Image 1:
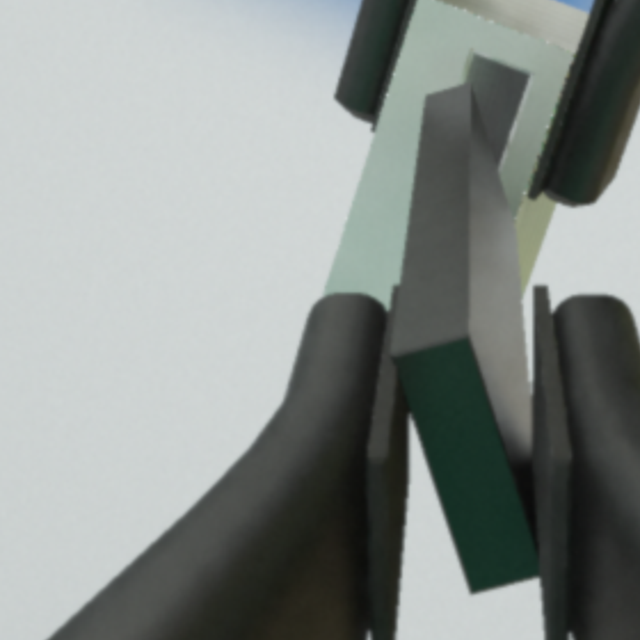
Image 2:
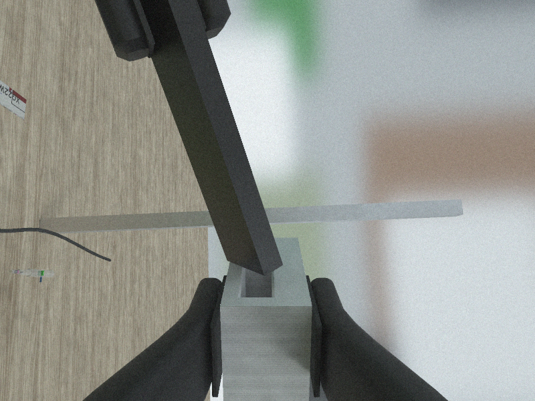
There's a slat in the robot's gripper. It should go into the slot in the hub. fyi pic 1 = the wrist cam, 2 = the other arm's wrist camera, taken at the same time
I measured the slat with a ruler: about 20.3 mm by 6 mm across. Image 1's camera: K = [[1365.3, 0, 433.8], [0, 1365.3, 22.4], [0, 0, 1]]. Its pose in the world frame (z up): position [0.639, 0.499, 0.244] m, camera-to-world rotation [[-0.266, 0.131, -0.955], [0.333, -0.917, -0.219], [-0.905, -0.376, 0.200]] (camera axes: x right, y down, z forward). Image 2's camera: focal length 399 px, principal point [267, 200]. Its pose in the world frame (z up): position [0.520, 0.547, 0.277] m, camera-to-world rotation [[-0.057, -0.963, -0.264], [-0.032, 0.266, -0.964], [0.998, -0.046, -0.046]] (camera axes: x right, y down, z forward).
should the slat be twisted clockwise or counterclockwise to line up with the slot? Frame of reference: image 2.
clockwise
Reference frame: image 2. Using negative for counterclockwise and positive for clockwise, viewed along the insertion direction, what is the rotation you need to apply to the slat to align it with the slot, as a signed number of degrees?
+35°
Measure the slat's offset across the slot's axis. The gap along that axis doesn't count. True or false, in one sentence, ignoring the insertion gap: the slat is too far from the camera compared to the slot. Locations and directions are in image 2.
True, it is too far from the camera.
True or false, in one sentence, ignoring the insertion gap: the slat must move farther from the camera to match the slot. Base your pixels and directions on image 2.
False, it must not move farther from the camera.
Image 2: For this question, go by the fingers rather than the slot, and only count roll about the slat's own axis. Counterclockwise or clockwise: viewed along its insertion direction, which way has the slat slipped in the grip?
It has slipped counterclockwise in the grip.
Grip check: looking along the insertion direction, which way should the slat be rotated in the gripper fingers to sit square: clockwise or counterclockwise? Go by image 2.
Clockwise
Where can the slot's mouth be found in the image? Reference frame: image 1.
[474, 143]
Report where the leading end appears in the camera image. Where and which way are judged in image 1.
[471, 162]
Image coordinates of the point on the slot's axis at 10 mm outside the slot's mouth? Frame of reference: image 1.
[450, 159]
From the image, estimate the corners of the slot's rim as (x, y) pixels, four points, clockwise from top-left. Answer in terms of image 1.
[473, 53], [529, 75], [475, 233], [420, 209]
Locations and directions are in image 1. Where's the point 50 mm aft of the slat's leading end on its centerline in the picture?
[470, 328]
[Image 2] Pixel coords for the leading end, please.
[253, 263]
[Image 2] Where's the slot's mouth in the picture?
[257, 275]
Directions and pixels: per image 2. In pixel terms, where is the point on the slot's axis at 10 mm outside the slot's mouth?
[257, 241]
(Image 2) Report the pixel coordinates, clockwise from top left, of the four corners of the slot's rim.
[245, 259], [271, 259], [272, 296], [240, 296]
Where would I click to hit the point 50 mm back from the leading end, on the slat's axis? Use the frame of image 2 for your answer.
[189, 82]
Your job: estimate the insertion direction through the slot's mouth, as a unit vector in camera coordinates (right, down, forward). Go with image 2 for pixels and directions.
[0.00, 0.96, 0.27]
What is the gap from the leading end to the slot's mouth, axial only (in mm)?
3.1 mm
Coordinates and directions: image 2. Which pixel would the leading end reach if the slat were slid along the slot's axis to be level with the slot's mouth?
[253, 273]
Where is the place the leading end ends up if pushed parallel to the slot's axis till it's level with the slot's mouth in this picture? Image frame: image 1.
[478, 157]
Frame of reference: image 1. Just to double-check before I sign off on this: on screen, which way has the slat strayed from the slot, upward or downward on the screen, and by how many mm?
Downward, 1.8 mm
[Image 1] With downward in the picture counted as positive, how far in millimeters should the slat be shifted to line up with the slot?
-1.8 mm
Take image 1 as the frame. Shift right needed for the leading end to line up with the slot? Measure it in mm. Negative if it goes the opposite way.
-0.5
